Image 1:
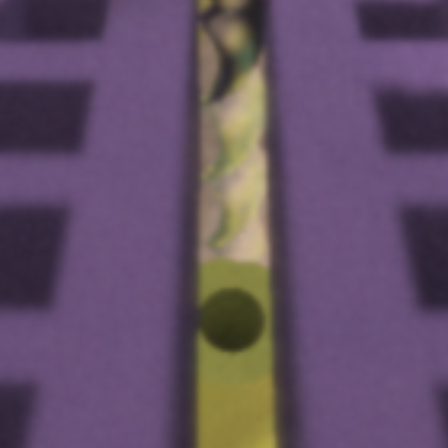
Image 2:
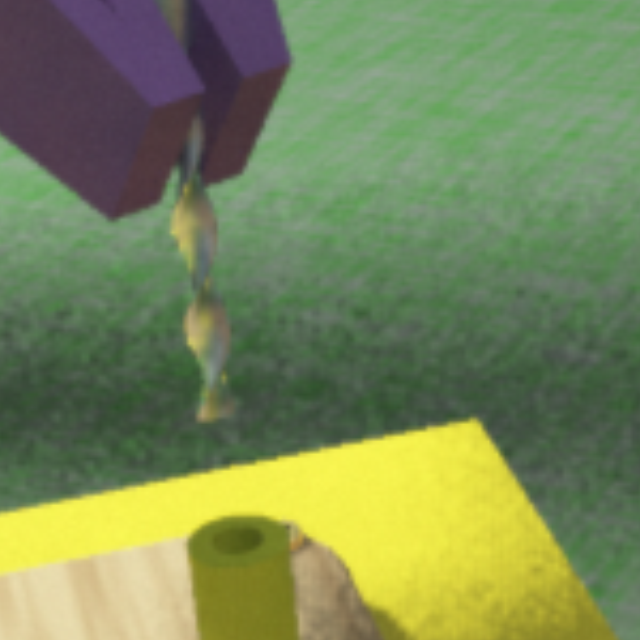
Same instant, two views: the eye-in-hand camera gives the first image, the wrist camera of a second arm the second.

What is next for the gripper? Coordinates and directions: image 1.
It's lined up and straight, so guide it straight in.
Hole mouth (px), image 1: (231, 319)
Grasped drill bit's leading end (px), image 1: (233, 247)
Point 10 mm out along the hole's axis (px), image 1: (230, 253)
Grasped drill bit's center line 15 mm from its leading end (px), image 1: (232, 131)
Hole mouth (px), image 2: (237, 540)
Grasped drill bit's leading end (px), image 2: (217, 413)
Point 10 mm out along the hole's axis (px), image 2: (225, 435)
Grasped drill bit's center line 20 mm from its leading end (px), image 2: (189, 186)
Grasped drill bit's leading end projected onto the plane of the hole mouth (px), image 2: (232, 539)
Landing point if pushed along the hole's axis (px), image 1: (234, 326)
